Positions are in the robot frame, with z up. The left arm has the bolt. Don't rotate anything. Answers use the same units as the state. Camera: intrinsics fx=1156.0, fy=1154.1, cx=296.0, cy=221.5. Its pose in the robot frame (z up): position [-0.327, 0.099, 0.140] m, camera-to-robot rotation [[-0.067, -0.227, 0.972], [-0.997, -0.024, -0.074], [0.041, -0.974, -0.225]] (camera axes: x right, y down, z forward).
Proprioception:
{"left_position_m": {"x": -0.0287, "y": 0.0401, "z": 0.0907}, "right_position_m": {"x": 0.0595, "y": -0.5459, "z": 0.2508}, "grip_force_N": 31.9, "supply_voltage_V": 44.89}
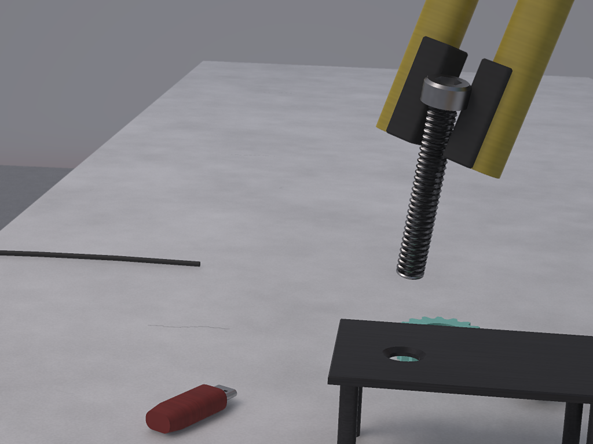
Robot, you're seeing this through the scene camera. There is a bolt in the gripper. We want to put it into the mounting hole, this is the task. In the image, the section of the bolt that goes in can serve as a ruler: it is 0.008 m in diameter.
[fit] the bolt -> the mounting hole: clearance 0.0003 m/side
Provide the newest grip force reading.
31.9 N
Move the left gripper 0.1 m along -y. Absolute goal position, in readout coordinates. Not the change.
{"x": -0.0287, "y": -0.0599, "z": 0.0907}
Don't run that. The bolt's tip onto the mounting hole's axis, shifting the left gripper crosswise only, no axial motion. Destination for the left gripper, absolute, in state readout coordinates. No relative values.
{"x": -0.0325, "y": 0.0408, "z": 0.0907}
